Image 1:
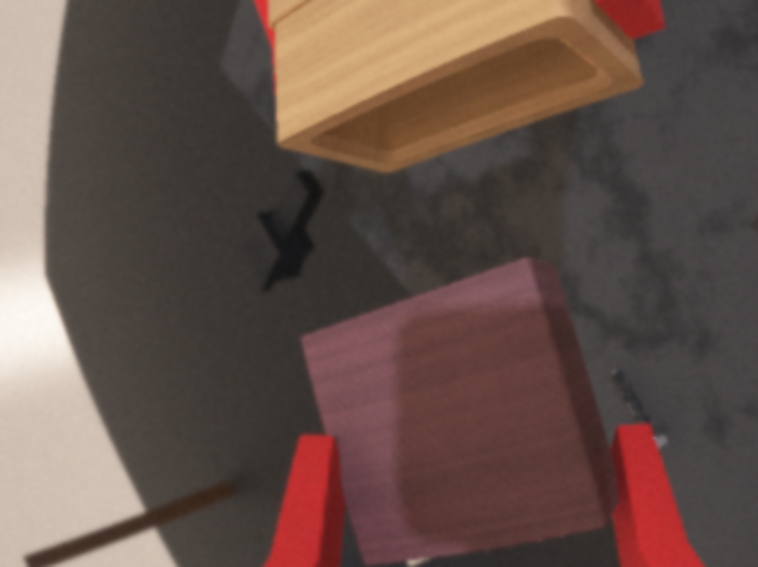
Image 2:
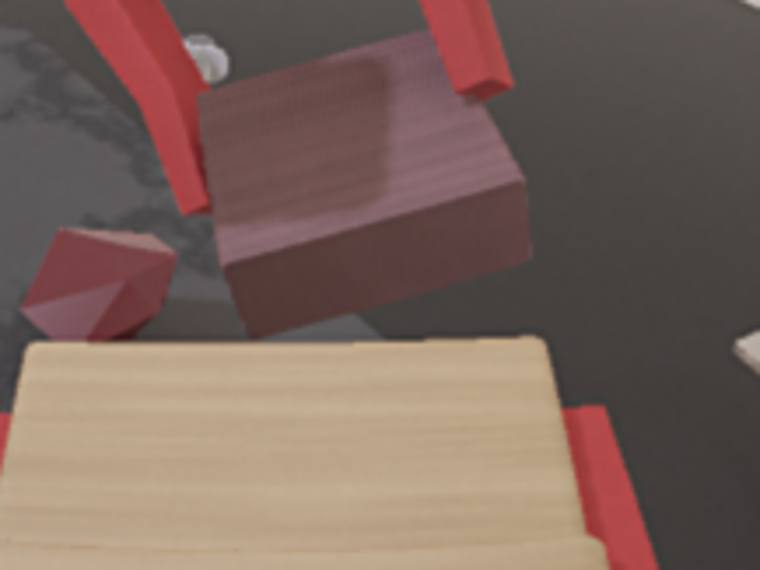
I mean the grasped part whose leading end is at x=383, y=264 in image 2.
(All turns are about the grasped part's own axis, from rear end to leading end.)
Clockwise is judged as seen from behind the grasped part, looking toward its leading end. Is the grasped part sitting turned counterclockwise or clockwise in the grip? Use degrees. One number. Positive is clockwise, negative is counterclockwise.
-22
